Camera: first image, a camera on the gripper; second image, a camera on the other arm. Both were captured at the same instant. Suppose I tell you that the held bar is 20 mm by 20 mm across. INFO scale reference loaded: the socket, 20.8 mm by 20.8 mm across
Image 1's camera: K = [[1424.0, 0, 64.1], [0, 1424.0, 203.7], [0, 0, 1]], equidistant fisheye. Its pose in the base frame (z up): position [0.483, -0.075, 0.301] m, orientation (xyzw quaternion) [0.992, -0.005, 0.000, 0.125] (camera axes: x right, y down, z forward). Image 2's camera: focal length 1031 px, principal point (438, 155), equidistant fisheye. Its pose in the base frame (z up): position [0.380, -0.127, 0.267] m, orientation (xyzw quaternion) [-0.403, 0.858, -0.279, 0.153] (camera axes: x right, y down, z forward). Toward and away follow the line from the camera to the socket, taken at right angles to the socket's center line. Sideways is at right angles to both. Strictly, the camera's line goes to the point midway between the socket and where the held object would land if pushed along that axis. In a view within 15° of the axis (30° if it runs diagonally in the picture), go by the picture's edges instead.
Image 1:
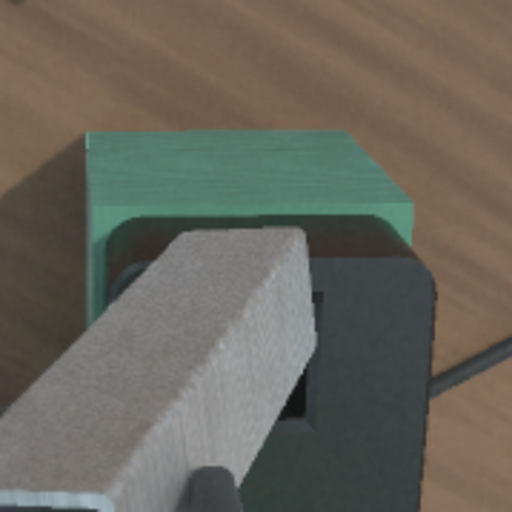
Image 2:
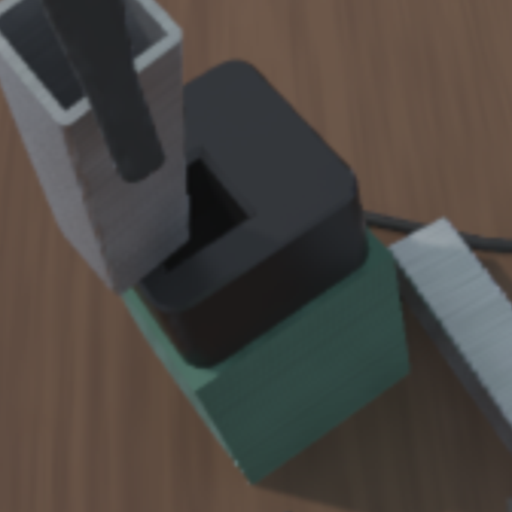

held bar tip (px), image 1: (247, 291)
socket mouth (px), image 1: (245, 364)
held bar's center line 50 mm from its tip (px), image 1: (148, 425)
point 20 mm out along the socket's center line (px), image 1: (261, 413)
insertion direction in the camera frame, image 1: [0.00, -0.25, 0.97]
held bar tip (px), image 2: (123, 231)
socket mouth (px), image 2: (182, 207)
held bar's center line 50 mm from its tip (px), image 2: (102, 140)
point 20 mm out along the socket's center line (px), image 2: (158, 150)
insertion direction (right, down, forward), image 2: [0.04, 0.60, 0.80]
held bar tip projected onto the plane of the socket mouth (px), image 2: (130, 243)
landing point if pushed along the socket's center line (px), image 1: (243, 282)
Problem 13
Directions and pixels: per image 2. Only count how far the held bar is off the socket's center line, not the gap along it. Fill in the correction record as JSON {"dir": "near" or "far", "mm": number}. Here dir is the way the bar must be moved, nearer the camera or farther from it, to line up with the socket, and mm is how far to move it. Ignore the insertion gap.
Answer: {"dir": "far", "mm": 2.8}
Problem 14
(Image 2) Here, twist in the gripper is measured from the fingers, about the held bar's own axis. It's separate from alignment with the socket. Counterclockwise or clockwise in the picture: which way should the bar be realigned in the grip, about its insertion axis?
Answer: clockwise
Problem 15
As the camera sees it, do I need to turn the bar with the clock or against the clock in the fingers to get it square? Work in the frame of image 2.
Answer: with
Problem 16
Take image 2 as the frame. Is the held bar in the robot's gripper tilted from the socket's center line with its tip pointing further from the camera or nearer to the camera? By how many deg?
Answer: further, 20°
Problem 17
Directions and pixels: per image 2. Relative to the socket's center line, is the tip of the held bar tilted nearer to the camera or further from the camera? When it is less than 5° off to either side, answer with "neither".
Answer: further
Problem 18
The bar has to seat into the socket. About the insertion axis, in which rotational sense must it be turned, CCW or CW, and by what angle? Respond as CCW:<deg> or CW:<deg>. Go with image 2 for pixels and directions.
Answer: CW:8
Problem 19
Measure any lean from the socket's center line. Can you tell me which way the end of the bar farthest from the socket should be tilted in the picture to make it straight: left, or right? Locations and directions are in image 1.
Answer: Right
